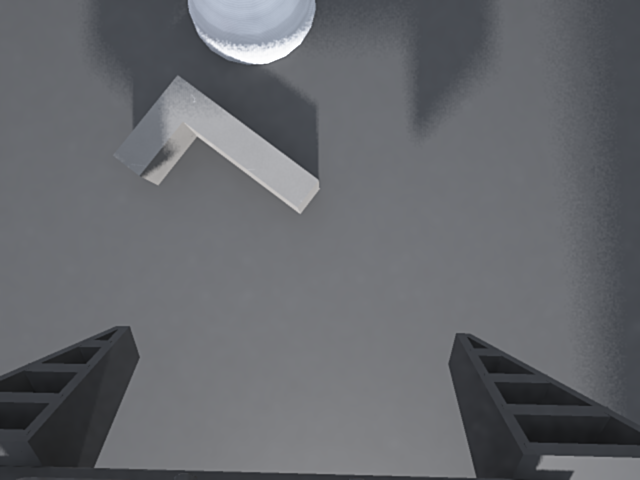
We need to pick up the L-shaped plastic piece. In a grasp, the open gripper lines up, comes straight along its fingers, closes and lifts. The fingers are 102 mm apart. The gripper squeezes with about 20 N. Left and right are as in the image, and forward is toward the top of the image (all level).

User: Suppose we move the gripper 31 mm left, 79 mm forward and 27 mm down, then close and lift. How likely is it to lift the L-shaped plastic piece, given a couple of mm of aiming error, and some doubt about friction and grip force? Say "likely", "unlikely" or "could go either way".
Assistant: unlikely

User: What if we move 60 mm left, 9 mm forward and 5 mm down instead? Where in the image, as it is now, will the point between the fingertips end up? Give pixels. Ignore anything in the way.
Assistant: (116, 314)

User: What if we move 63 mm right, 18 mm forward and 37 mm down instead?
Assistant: (450, 284)
